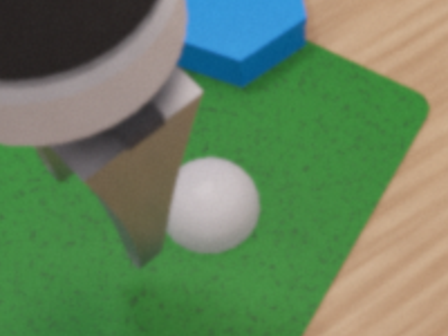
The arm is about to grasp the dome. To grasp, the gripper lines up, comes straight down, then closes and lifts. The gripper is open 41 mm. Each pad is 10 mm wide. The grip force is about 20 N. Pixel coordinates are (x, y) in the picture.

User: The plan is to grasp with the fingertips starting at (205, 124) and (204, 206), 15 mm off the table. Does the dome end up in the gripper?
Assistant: No
